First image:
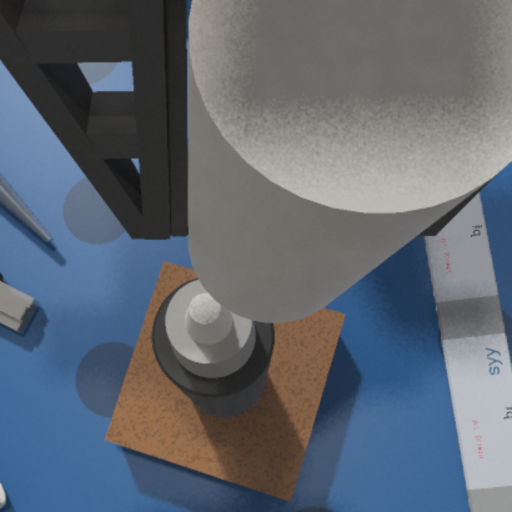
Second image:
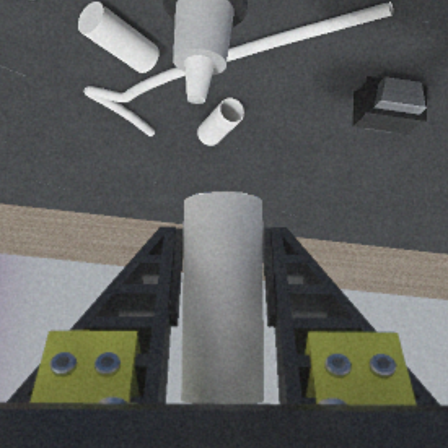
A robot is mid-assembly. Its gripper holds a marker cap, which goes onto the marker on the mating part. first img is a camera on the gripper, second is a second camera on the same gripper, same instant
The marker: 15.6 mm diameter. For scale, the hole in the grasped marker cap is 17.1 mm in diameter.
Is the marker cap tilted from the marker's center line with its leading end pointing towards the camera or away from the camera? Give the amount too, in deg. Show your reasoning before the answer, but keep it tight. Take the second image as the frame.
If it were straight, the marker cap would be seen about 73° from end-on
It's seen about 76° from end-on
Its rear end leans 76 - 73 = 3° away from the camera, so its leading end points towards the camera
Final answer: towards, 3°
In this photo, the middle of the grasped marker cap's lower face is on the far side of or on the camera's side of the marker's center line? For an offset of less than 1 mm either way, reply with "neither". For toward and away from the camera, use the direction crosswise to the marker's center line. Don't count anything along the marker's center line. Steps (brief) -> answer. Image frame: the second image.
Leading end at (223, 201), marker at (196, 99)
Gap along the axis ≈ 27.5 mm
Pushed straight on, it lands at (231, 97)
Its miss has a component of 5.3 px towards the camera
Scale that way ≈ 1.76 px/mm
Offset = 5.3 / 1.76 = 3.0 mm
Final answer: camera's side
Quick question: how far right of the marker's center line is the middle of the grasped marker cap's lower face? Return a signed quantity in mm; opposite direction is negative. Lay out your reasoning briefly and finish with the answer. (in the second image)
Leading end at (223, 201), marker at (196, 99)
Gap along the axis ≈ 27.5 mm
Pushed straight on, it lands at (231, 97)
Its miss has a component of 35.2 px right
Scale that way ≈ 3.92 px/mm
Offset = 35.2 / 3.92 = 9.0 mm
Final answer: +9.0
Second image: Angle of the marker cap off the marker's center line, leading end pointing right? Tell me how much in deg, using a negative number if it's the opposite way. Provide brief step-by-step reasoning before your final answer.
Leading end at (223, 201)
30 mm back along its center line: (222, 324)
If it were straight, that would be at (213, 323)
The difference has a component of 10.1 px right
At about 4.27 px/mm, that's 10.1 / 4.27 = 2.4 mm
Its rear end leans asin(2.4 / 30) = 5° that way, so its leading end points left
Final answer: -5
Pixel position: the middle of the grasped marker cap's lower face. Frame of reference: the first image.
(272, 239)
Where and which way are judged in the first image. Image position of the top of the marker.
(204, 308)
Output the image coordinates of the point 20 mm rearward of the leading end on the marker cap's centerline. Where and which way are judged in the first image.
(297, 187)
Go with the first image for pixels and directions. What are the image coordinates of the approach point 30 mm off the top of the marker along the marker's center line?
(190, 258)
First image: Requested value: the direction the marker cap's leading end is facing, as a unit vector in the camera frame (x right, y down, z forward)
[0.02, 0.13, 0.99]
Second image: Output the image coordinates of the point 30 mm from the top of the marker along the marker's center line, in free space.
(185, 211)
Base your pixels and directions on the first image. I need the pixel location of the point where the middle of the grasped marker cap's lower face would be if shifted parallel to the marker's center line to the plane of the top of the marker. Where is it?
(266, 290)
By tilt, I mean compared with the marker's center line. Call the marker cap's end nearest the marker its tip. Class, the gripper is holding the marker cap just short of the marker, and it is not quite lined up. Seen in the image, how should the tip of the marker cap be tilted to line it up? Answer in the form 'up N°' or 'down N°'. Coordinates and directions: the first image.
down 3°
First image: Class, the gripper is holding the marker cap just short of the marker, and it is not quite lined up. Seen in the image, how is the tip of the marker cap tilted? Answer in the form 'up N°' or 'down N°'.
up 3°
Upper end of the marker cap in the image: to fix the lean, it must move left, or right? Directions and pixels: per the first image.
left
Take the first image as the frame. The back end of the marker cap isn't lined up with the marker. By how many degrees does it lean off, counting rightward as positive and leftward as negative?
+4°
